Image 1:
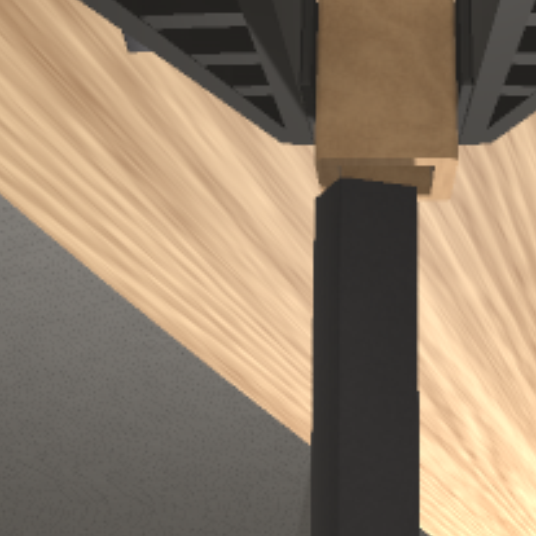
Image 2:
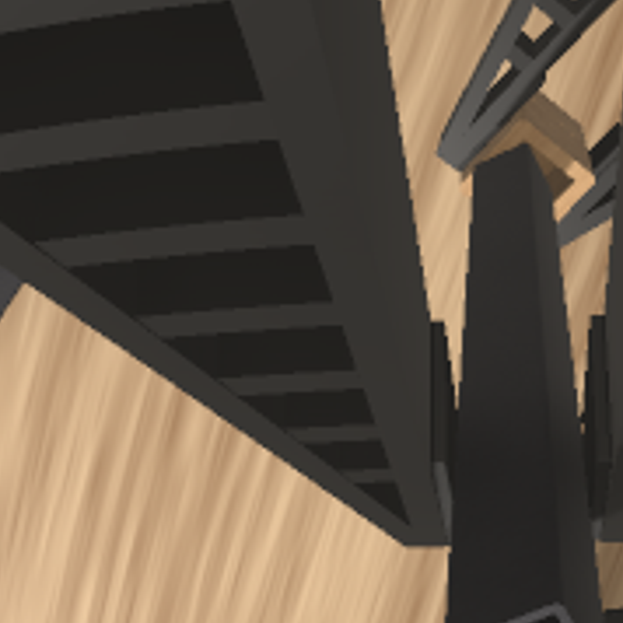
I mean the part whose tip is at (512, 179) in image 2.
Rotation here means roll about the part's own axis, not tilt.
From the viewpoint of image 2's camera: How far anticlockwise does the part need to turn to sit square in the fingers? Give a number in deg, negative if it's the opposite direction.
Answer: -24.2

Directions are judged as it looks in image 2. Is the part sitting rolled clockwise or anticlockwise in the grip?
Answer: Anticlockwise

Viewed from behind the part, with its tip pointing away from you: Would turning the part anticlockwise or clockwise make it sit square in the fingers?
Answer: Clockwise

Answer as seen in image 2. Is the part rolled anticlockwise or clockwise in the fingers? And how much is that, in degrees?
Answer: 24.2 deg anticlockwise
